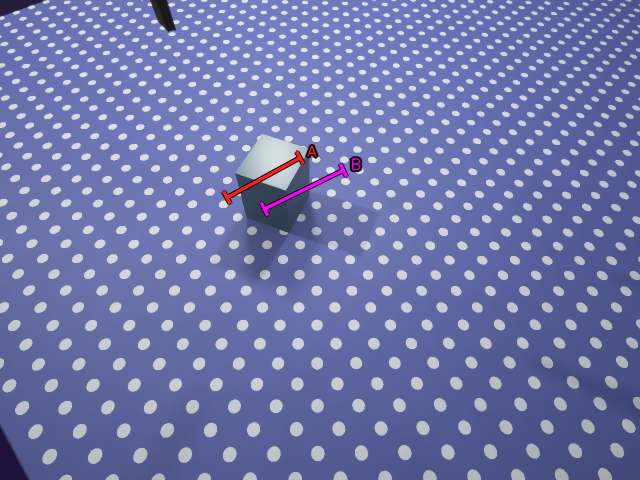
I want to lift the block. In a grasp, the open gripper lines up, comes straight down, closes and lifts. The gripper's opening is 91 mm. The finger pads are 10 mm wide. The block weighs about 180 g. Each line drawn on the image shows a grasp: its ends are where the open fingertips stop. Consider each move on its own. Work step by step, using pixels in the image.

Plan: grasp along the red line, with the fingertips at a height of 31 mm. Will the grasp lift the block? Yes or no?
Open fingertips: (226, 197) and (299, 157)
Way in: clear.
The fingers overlap it by 41 mm from their tips.
They meet a corner or a slope.
That's too steep for friction to hold.
Answer: No

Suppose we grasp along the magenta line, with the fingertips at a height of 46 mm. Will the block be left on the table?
Open fingertips: (264, 209) and (343, 170)
Way in: clear.
The fingers overlap it by 26 mm from their tips.
They meet a corner or a slope.
That's too steep for friction to hold.
Answer: Yes.
